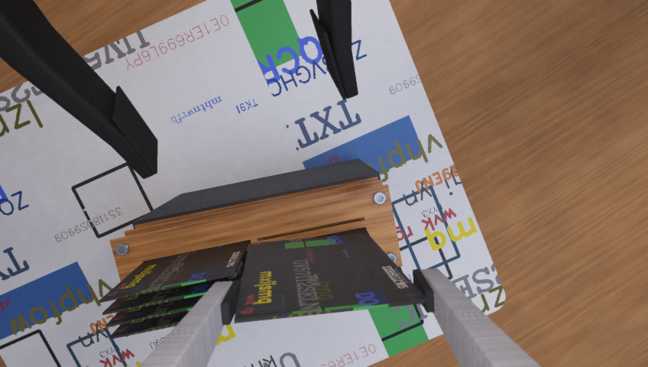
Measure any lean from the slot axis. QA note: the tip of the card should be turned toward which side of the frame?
Right

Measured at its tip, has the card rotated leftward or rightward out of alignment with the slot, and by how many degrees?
Leftward, 4°

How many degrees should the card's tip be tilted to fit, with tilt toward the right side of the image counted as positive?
4°

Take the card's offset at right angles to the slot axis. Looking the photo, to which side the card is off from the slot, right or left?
Left

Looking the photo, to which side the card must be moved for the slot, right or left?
Right

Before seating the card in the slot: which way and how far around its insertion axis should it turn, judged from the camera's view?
counterclockwise 7°

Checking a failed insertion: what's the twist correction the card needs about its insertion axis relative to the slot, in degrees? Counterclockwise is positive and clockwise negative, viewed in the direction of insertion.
7°
